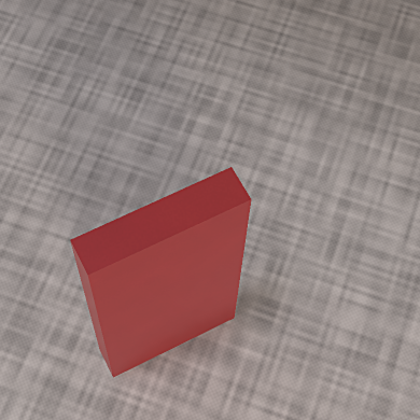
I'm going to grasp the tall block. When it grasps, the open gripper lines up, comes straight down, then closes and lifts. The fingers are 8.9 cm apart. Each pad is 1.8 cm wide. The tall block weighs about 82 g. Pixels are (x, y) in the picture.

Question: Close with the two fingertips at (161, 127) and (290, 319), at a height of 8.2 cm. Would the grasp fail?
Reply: No.
